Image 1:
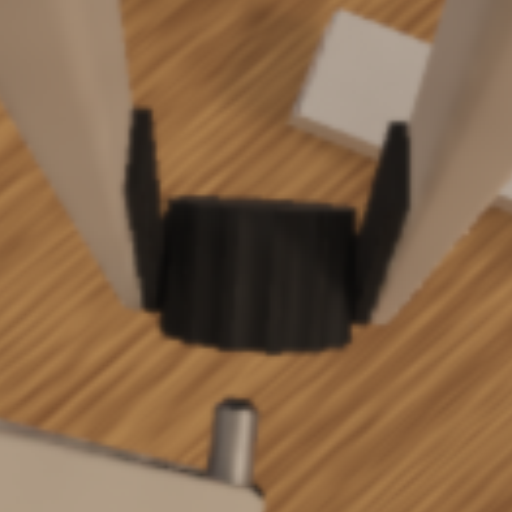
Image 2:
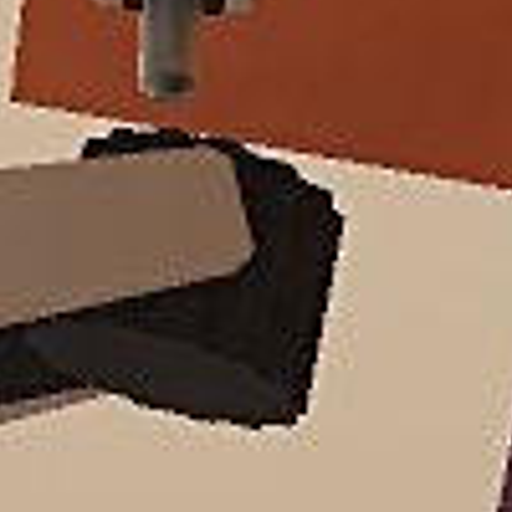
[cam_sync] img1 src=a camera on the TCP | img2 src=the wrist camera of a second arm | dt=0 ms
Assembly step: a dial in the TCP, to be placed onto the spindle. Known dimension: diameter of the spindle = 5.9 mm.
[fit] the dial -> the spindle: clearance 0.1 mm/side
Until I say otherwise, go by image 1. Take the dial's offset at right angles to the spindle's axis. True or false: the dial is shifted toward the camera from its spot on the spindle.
False
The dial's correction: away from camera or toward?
Toward the camera.
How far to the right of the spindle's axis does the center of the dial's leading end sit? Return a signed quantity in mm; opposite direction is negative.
1.3
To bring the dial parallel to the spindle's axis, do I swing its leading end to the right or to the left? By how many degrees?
3.0° left
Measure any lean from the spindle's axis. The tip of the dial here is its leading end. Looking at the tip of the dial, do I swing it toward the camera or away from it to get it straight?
Toward
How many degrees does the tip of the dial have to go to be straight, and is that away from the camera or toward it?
11.9°, toward the camera
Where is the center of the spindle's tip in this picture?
x=237, y=398
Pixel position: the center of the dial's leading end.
x=254, y=336
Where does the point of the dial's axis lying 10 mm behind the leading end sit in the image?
x=258, y=260
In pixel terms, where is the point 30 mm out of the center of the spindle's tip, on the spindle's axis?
x=262, y=166
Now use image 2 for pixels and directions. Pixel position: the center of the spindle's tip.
x=167, y=97
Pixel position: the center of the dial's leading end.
x=210, y=189
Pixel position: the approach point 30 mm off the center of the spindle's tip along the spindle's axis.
x=149, y=433
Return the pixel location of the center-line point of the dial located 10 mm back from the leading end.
x=183, y=292
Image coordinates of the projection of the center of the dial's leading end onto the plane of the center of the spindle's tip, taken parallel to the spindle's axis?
x=213, y=106
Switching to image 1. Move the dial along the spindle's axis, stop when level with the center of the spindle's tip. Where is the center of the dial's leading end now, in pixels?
x=248, y=398
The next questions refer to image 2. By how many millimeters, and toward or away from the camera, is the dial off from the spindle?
1.6 mm away from the camera.
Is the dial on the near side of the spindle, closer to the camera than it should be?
No
